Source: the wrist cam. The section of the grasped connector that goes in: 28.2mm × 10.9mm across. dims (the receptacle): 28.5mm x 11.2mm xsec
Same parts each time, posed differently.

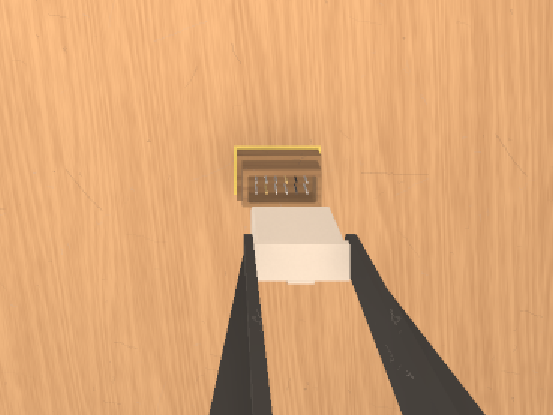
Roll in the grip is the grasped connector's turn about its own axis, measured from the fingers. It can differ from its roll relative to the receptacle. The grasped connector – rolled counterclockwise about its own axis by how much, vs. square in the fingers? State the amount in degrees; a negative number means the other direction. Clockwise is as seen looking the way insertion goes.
0
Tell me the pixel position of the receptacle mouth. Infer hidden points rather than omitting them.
(282, 189)
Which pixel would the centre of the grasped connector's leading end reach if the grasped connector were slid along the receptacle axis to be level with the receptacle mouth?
(282, 189)
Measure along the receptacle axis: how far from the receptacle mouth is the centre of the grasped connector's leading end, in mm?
24.5 mm

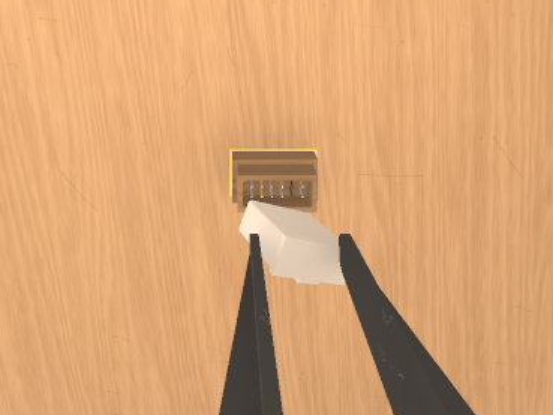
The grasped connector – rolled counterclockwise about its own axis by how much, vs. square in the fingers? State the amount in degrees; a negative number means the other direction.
-24
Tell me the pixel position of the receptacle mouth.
(277, 194)
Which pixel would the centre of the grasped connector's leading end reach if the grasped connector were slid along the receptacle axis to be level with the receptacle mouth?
(268, 185)
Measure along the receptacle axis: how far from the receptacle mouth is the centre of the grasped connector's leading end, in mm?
25.0 mm
